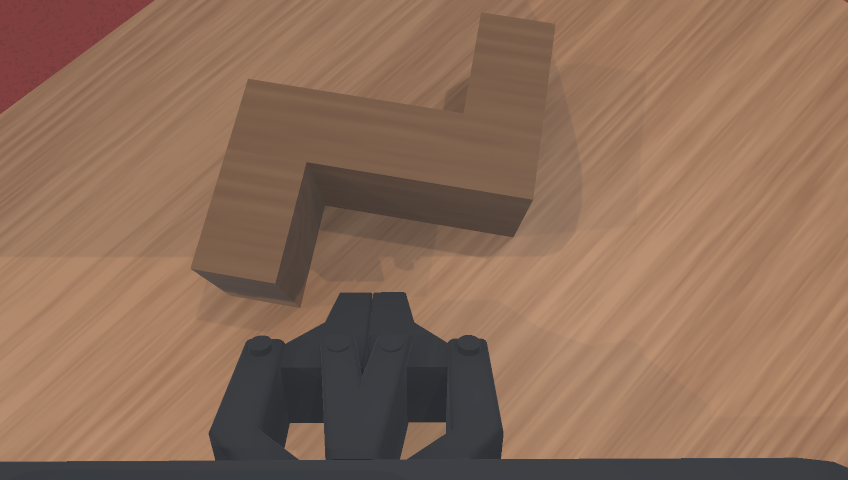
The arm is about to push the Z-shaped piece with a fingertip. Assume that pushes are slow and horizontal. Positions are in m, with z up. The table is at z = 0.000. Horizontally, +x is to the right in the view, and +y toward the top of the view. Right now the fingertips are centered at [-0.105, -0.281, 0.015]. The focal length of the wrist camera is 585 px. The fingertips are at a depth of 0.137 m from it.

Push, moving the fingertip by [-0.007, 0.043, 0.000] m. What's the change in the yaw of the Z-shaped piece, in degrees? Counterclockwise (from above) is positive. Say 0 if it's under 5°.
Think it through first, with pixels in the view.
The push goes from [373, 318] to [350, 151].
In the view, it goes mostly up.
The center of mass is at [388, 162].
The push's line passes left of the center of mass.
Pushing up, left of the center of mass, turns it clockwise.
Answer: -12

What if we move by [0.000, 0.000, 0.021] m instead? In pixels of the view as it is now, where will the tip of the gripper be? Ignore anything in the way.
[366, 300]

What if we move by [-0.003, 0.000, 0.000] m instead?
[360, 318]

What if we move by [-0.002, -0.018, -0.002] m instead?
[363, 398]
